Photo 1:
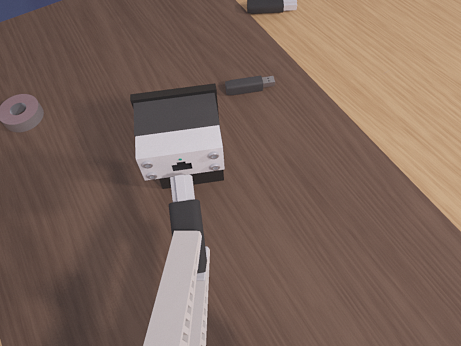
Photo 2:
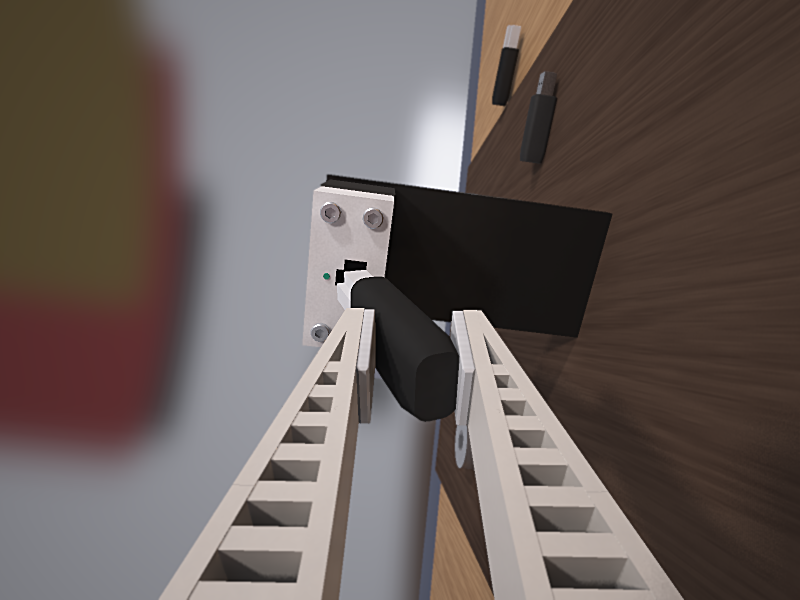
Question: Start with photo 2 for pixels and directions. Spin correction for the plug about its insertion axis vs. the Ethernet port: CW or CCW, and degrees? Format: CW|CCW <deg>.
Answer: CW 7
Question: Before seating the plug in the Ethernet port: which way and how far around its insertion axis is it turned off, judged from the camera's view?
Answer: counterclockwise 7°
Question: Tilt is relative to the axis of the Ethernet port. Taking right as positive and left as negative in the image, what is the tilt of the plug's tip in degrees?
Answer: -20°
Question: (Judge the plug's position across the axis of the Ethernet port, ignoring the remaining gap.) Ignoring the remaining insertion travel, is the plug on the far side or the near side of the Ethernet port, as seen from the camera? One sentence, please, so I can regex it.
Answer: It is on the far side.
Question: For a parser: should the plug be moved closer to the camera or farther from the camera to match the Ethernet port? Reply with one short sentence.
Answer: It should be moved closer to the camera.
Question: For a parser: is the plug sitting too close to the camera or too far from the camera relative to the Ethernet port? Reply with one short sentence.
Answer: It is too far from the camera.
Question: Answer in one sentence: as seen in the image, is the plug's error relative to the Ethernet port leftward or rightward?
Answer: Its error is rightward.
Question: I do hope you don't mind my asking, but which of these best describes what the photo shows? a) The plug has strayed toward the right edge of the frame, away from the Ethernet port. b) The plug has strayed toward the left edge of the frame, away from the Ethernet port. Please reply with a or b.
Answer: a
